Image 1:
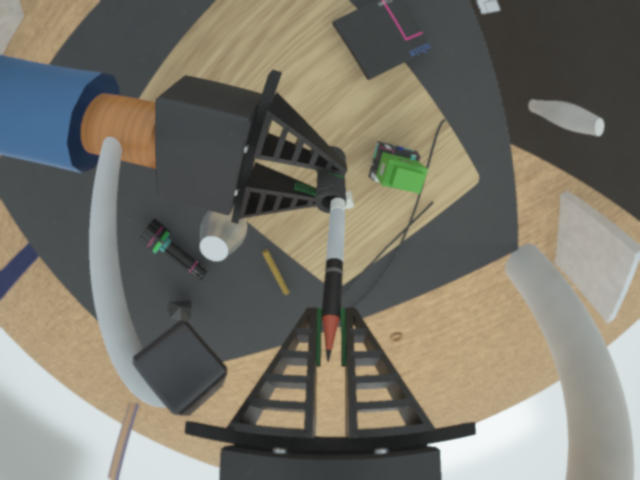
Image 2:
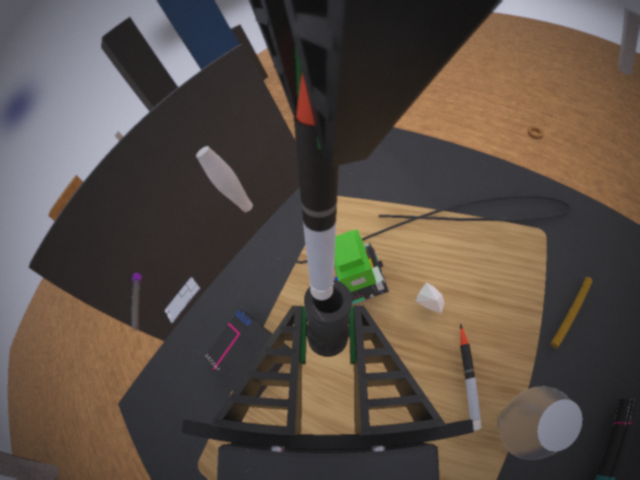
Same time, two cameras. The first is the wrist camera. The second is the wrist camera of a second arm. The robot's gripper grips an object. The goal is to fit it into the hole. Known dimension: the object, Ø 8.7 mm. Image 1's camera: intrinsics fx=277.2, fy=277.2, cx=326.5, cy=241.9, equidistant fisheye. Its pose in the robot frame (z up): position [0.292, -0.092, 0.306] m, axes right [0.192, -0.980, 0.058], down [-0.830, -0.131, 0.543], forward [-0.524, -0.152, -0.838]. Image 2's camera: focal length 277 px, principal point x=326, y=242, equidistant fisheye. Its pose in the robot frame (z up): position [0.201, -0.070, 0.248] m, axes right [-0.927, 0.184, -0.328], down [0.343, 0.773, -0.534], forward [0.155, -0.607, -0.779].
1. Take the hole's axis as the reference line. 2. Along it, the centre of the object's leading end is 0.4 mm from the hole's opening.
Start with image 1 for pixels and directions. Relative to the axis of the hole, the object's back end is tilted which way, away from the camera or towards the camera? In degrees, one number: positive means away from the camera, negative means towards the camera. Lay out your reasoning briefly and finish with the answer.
Leading end at x=338, y=202
50 mm back along its center line: x=333, y=272
If it were straight, that would be at x=339, y=273
The difference has a component of 1.2 px towards the camera
At about 1.08 px/mm, that's 1.2 / 1.08 = 1.1 mm
Its back end leans asin(1.1 / 50) = 1° that way, so its leading end points away from the camera
=> -1

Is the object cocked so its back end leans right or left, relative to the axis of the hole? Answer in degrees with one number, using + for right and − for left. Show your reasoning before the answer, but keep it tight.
Leading end at x=338, y=202
50 mm back along its center line: x=333, y=272
If it were straight, that would be at x=339, y=273
The difference has a component of 5.9 px left
At about 2.05 px/mm, that's 5.9 / 2.05 = 2.9 mm
Its back end leans asin(2.9 / 50) = 3° that way, so its leading end points right
=> -3
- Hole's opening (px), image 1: x=331, y=202
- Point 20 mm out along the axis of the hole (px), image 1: x=331, y=227
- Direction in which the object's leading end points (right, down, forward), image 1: [0.07, -0.77, 0.63]
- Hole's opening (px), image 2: x=328, y=299
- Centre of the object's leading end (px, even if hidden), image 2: x=321, y=290
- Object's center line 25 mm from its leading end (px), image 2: x=320, y=257
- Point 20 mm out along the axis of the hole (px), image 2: x=328, y=272
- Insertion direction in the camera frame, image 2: [0.00, 0.62, 0.79]
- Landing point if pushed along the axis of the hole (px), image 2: x=321, y=291
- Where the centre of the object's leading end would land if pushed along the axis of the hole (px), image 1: x=338, y=201
